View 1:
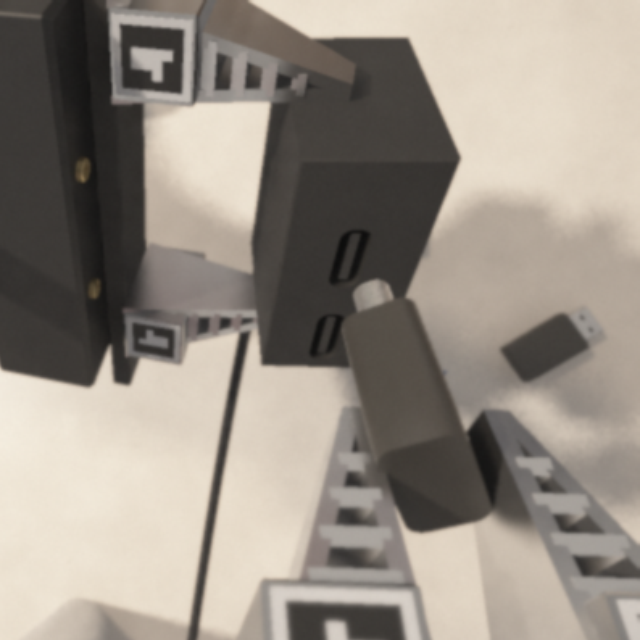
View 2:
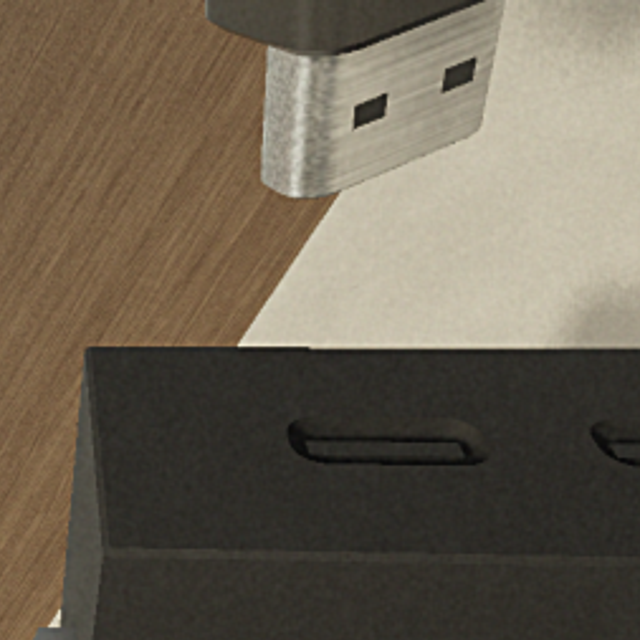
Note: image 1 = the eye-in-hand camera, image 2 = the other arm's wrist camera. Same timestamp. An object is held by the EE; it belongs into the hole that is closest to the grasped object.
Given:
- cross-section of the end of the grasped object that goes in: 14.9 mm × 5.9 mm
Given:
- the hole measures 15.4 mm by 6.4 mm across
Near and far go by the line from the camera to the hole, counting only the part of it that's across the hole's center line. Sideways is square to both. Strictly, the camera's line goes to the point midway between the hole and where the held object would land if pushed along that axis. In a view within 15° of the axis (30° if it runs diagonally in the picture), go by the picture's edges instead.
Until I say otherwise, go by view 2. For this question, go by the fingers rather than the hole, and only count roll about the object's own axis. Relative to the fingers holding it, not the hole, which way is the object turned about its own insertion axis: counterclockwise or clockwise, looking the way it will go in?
Counterclockwise
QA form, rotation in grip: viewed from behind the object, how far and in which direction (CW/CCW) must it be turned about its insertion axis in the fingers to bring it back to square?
28° CW
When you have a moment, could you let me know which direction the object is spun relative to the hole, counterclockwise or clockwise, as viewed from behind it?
Counterclockwise
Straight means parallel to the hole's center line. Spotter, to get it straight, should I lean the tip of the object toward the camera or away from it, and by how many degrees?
Toward the camera, 4°
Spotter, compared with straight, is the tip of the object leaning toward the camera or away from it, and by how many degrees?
Away from the camera, 4°
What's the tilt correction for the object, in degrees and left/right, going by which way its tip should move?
7° left
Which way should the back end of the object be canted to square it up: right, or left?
It should be canted right.
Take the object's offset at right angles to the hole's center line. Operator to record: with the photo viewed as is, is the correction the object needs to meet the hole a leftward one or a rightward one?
Rightward
